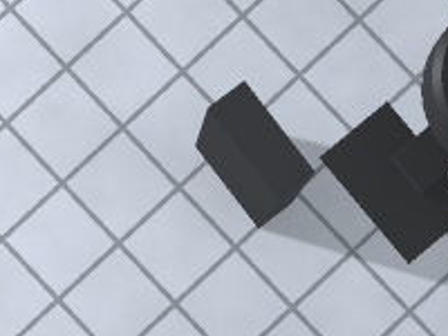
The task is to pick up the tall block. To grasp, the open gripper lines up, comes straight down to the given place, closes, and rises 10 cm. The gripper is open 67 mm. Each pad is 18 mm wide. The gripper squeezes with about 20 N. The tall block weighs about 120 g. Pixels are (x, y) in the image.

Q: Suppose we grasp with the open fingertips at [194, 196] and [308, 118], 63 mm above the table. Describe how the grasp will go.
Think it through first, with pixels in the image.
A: Way in: clear.
The fingers overlap it by 54 mm from their tips.
Width at the pads: 22 mm
Once gripped, the pads press on it head-on.
Weight: about 120 g
Center of mass: [251, 158], 0 mm horizontally from the middle of where it's gripped
The pads can hold that.
Answer: It's held firmly, and lifts cleanly.
